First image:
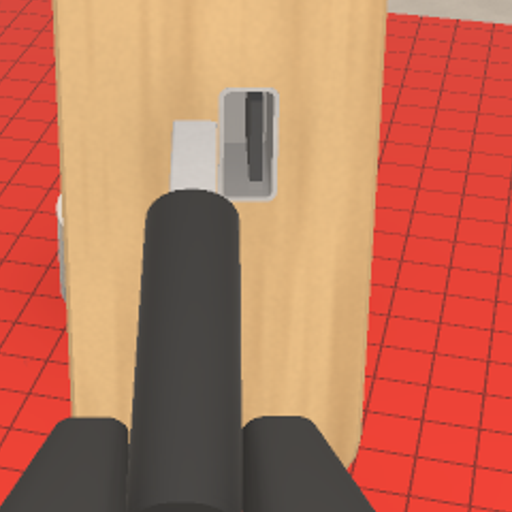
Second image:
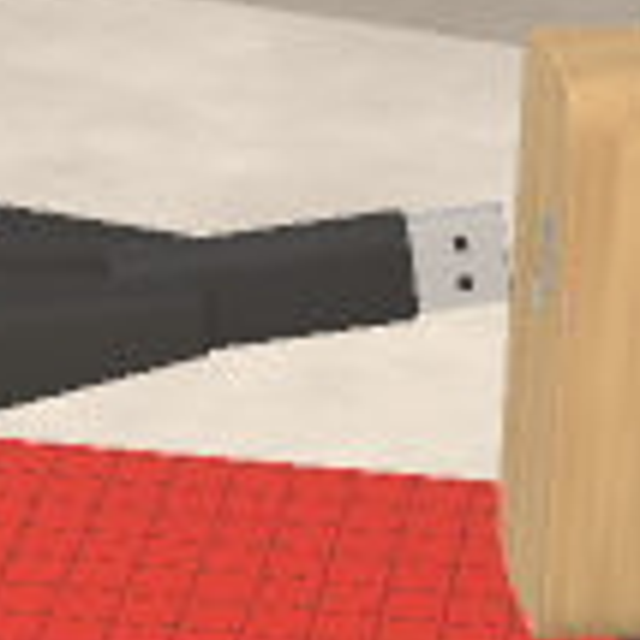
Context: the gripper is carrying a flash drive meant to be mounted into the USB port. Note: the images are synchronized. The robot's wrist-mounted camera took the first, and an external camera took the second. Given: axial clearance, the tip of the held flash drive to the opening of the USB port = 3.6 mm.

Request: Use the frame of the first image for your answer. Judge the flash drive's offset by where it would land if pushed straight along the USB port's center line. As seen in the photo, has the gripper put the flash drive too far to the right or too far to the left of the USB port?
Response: It has put it too far to the left.
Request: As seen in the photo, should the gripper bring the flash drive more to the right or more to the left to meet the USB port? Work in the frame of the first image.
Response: It should bring it more to the right.
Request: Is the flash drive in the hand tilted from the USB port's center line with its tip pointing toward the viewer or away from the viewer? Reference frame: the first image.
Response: toward
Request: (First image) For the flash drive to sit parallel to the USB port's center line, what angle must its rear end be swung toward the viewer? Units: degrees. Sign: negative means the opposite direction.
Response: 9
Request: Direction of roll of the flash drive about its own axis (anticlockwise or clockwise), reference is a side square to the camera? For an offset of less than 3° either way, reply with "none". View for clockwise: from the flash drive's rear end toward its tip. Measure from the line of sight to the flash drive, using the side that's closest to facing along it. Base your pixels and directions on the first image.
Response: none
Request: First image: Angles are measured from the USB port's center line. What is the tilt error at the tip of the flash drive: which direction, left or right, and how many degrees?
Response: Right, 2°
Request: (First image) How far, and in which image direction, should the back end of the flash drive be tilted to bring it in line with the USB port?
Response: 2° to the right
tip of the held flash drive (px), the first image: (194, 165)
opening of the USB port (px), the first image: (248, 145)
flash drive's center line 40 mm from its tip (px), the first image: (186, 469)
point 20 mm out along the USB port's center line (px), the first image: (256, 249)
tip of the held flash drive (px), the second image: (505, 250)
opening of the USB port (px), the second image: (542, 264)
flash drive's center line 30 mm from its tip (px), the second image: (268, 284)
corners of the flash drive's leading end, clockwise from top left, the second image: (498, 200), (503, 213), (512, 301), (507, 287)
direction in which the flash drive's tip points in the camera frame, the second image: [0.99, -0.14, 0.05]
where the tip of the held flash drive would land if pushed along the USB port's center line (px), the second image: (534, 250)
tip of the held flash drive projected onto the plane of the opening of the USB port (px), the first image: (194, 148)
